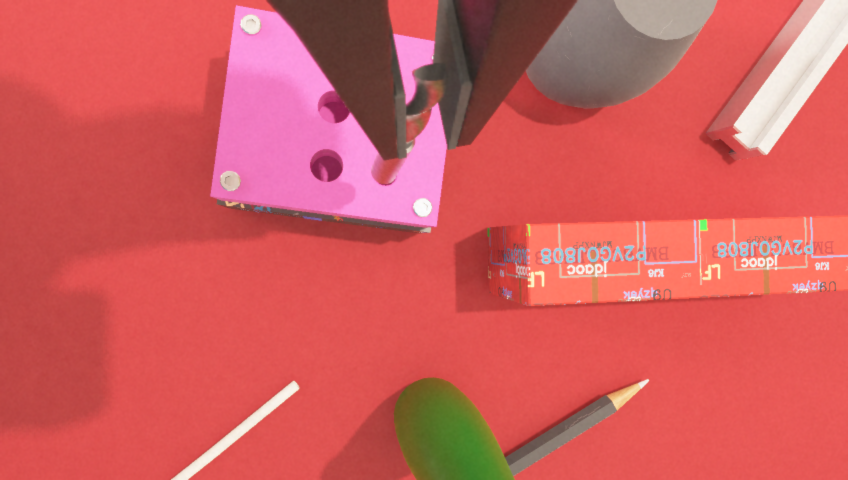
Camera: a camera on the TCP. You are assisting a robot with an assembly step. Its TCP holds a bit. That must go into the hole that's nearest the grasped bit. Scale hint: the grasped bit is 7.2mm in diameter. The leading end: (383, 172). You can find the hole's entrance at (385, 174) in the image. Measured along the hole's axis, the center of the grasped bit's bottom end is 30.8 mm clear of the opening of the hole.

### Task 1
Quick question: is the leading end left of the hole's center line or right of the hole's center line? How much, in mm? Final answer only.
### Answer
3.3 mm left
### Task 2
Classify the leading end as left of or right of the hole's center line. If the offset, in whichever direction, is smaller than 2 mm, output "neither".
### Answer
left
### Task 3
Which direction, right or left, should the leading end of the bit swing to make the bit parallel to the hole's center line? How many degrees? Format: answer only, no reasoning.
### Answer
2.7 degrees right
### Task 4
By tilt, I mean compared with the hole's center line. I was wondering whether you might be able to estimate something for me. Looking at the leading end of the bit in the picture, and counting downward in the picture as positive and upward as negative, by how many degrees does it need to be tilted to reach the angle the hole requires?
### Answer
-9.0°
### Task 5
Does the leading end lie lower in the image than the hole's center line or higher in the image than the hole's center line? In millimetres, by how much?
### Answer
2.9 mm lower
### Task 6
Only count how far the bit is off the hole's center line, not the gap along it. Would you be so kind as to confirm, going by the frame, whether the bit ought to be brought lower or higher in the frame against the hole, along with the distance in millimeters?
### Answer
Higher, 2.9 mm
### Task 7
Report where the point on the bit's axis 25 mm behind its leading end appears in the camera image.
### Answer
(397, 144)
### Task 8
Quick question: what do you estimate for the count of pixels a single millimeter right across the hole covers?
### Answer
3.1
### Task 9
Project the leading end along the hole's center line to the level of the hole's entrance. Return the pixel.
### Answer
(375, 182)
